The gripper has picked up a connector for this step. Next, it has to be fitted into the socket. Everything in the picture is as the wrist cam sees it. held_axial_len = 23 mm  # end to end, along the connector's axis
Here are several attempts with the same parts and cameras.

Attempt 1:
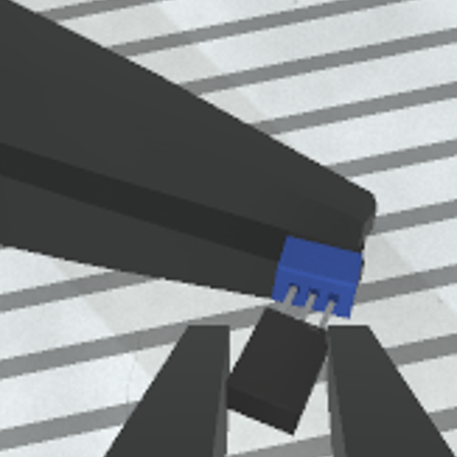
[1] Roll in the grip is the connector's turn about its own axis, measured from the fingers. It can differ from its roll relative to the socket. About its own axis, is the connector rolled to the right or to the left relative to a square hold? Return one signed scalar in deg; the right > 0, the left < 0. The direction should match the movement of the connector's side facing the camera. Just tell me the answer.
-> 13.6

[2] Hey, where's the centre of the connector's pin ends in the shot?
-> (312, 296)

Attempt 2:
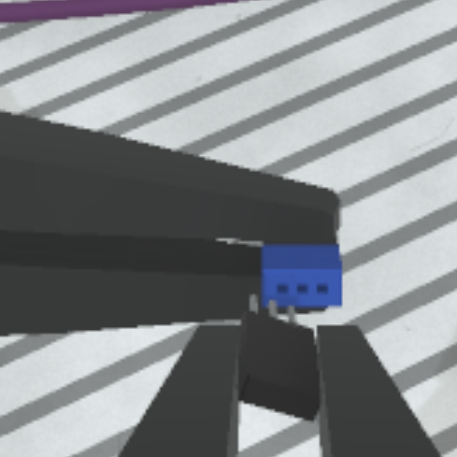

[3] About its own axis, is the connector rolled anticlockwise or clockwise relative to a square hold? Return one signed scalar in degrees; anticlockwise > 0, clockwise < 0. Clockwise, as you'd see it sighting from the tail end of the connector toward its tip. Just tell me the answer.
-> -18.8

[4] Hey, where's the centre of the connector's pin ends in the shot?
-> (271, 303)

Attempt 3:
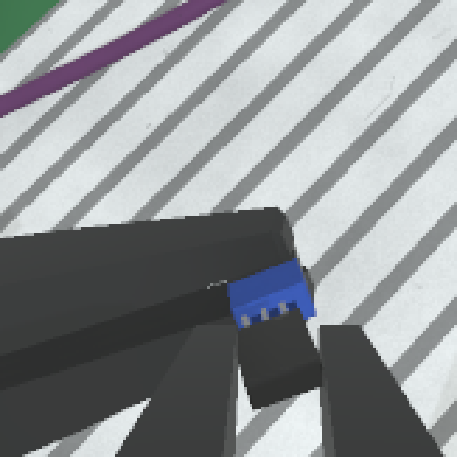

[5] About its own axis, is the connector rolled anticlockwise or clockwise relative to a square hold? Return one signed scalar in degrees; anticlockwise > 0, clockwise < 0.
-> 17.7

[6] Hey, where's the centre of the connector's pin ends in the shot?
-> (263, 311)

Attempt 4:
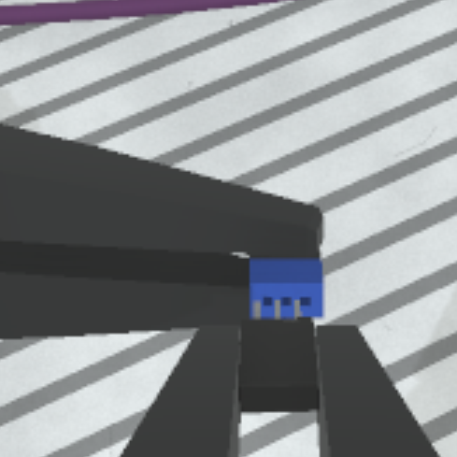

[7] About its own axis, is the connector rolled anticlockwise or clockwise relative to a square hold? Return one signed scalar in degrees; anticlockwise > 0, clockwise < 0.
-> 1.8

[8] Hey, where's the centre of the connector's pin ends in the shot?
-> (277, 303)

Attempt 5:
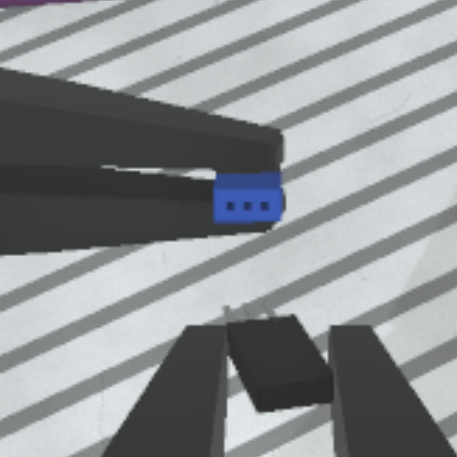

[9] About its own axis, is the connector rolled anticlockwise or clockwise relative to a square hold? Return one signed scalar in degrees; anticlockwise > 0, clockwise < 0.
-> -0.1

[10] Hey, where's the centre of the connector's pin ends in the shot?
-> (245, 305)

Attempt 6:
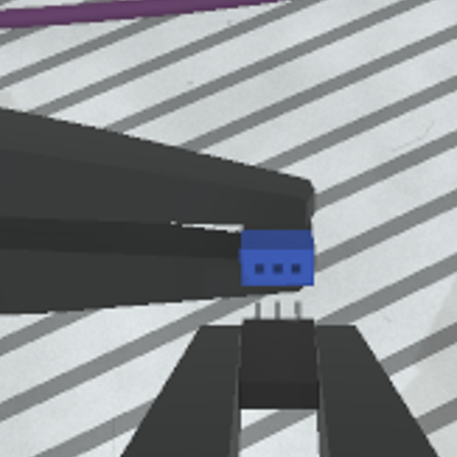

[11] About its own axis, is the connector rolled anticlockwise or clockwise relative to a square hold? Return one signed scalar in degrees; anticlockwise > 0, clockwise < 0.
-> 0.0

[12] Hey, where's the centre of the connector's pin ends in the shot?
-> (277, 304)

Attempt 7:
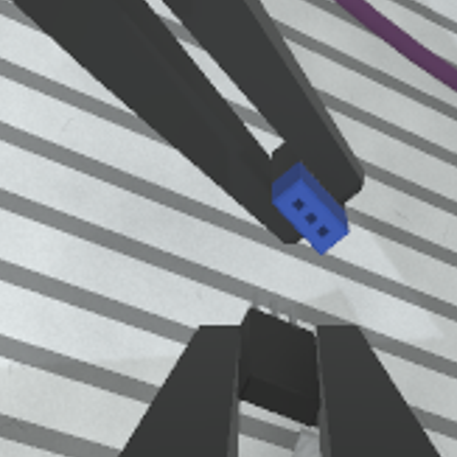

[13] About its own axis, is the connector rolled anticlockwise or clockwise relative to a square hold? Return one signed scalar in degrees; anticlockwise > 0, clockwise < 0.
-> -24.9

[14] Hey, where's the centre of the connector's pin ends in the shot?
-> (273, 301)

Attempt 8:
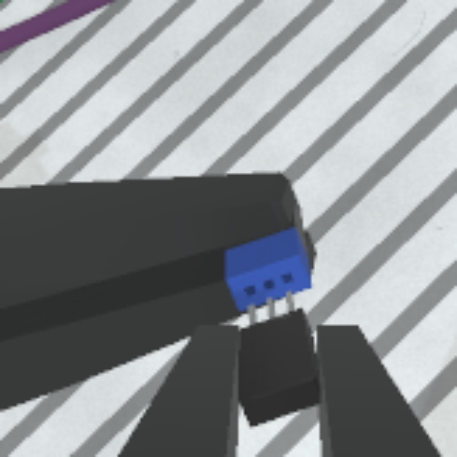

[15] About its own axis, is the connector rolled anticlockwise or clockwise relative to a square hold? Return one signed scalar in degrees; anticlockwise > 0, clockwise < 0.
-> 19.2

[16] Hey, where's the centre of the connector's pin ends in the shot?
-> (270, 300)
